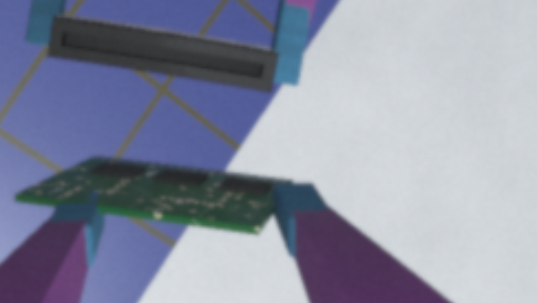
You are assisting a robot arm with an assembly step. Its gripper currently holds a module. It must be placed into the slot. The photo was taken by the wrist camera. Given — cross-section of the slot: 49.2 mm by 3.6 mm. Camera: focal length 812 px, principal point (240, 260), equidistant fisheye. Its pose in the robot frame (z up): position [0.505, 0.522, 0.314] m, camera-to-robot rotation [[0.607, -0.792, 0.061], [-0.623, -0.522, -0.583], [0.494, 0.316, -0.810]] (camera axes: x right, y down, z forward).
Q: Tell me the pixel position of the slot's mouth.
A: (162, 54)

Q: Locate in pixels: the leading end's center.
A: (191, 170)

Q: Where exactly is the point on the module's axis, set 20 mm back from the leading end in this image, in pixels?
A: (165, 188)

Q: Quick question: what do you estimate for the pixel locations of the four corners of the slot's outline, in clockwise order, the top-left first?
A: (63, 31), (264, 63), (261, 78), (61, 46)

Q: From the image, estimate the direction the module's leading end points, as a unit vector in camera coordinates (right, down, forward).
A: [0.21, -0.29, 0.93]

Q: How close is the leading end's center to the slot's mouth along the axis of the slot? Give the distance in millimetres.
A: Unclear from nearly end-on: probably 3 to 24 mm. A look from the side would settle it.

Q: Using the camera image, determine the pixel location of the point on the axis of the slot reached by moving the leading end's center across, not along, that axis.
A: (161, 59)

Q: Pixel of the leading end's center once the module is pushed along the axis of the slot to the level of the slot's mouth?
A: (190, 156)

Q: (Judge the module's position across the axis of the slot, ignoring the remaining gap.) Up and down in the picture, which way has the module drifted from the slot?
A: Down

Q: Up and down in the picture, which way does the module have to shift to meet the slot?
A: Up

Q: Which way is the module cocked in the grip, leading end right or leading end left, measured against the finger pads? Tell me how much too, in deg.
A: 16 degrees right

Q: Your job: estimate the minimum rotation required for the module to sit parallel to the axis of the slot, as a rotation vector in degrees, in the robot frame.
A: [13, 10, 0]

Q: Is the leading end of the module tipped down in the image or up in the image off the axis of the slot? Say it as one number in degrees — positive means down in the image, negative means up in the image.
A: 1

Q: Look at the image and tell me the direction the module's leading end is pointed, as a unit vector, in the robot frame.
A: [0.41, -0.52, -0.75]

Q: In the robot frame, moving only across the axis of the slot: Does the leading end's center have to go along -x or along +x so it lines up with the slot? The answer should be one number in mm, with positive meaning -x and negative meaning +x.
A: -14.6

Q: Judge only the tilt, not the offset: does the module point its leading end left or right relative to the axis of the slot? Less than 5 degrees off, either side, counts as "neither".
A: Right

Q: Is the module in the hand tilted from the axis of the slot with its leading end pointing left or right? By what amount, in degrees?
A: 16 degrees right

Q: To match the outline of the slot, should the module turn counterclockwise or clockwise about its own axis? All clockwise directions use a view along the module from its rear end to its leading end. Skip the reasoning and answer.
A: Clockwise

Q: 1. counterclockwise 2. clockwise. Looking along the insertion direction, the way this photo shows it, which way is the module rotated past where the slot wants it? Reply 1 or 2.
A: 1

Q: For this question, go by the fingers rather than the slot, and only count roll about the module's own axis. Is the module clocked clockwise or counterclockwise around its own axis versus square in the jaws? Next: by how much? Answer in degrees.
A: 6 degrees clockwise
